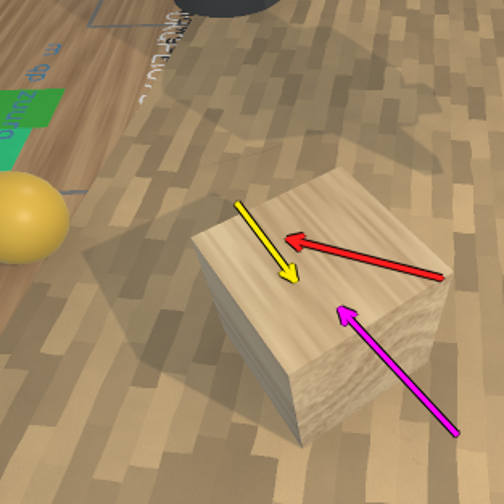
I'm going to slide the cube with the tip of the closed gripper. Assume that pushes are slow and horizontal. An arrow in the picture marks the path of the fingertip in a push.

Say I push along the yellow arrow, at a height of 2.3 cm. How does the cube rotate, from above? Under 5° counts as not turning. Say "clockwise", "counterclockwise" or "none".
none
